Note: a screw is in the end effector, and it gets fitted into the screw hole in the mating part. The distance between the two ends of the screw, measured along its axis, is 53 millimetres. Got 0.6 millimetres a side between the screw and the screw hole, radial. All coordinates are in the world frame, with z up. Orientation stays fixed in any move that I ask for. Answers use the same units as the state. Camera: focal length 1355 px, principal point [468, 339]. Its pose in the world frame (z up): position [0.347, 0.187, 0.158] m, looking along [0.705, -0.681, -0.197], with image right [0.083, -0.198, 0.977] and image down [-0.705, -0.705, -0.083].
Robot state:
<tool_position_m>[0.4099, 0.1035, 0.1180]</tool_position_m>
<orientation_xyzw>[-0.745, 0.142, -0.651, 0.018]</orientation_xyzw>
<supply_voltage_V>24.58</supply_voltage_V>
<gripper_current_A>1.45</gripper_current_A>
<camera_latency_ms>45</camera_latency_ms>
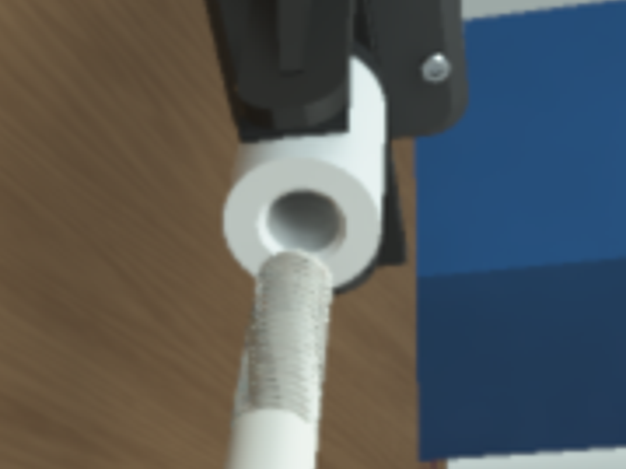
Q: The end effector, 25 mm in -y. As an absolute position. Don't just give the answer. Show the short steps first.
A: Now at [0.4099, 0.1035, 0.1180]
Move by [0.0000, -0.0250, 0.0000]
x: 0.4099 + 0.0000 = 0.4099
y: 0.1035 - 0.0250 = 0.0785
z: 0.1180 + 0.0000 = 0.1180
Final answer: [0.4099, 0.0785, 0.1180]
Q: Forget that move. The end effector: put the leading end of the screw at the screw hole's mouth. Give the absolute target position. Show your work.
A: Now at [0.4099, 0.1035, 0.1180]
Move by [0.0242, -0.0123, -0.0070]
x: 0.4099 + 0.0242 = 0.4341
y: 0.1035 - 0.0123 = 0.0912
z: 0.1180 - 0.0070 = 0.1110
Final answer: [0.4341, 0.0912, 0.1110]
